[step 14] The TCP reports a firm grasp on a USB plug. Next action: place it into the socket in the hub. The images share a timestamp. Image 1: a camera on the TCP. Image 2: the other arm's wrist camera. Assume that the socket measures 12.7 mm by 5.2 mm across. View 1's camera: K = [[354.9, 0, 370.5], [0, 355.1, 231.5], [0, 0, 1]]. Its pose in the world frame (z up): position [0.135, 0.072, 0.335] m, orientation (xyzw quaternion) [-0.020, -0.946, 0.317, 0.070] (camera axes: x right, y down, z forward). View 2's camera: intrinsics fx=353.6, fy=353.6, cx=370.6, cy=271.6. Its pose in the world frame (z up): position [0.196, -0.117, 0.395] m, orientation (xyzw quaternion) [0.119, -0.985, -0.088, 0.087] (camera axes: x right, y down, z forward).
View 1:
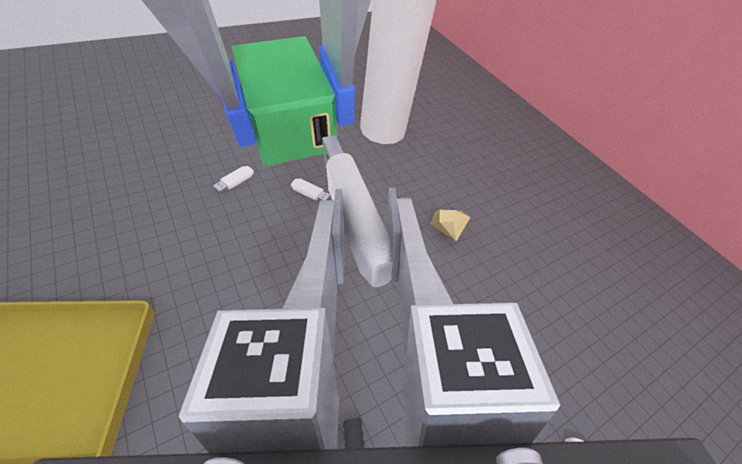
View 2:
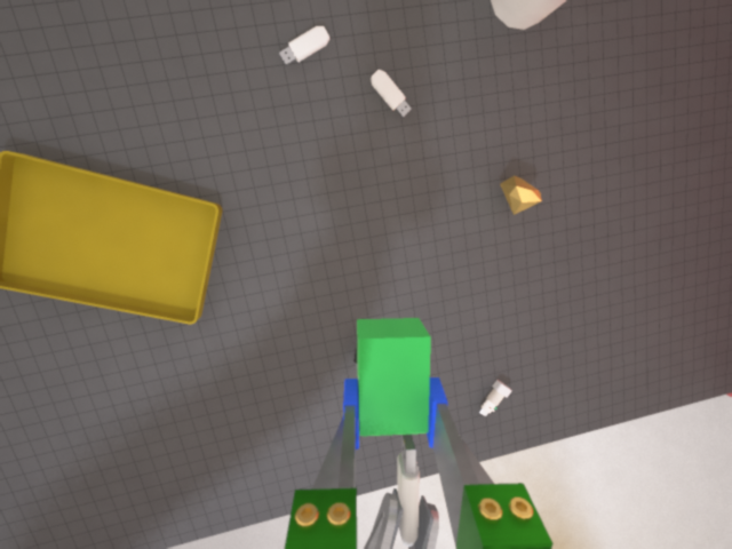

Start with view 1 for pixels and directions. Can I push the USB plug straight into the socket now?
Yes. It's lined up and straight, so slide it straight in.
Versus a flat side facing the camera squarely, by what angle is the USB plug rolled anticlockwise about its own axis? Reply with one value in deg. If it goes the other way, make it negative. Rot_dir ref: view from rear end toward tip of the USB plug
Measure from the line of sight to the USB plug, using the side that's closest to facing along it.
-14
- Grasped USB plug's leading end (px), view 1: (329, 150)
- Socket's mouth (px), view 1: (320, 131)
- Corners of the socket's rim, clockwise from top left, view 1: (311, 117), (326, 114), (329, 143), (315, 146)
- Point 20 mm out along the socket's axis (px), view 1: (336, 168)
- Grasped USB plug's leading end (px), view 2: (408, 440)
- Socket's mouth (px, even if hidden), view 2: (408, 418)
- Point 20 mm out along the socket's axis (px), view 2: (407, 458)
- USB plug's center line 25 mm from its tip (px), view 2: (407, 488)
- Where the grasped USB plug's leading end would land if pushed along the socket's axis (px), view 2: (409, 419)
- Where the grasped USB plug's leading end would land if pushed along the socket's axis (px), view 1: (321, 130)
